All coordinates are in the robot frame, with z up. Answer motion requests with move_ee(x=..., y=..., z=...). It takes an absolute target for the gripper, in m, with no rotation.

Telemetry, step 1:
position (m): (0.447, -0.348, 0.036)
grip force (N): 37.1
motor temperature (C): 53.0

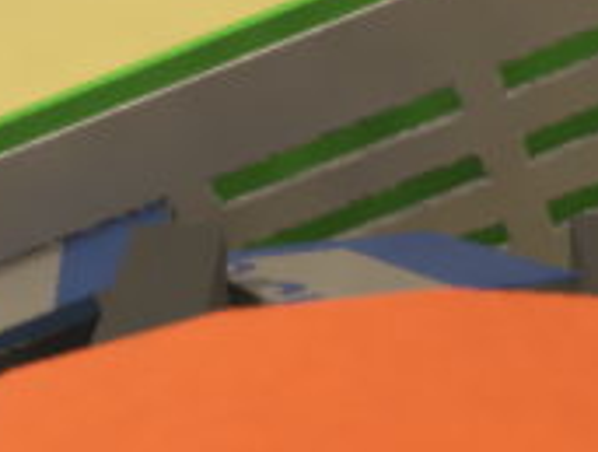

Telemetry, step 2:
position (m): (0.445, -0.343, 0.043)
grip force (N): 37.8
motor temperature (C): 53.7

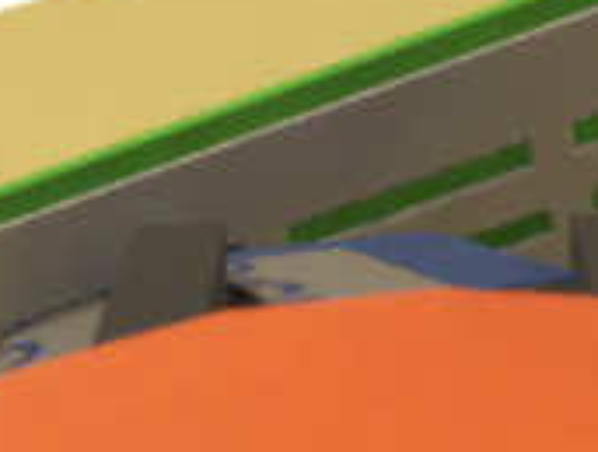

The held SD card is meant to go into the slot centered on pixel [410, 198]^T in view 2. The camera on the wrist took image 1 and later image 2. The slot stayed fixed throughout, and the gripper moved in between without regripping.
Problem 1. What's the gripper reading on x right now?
0.445 m
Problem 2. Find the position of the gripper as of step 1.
(0.447, -0.348, 0.036)
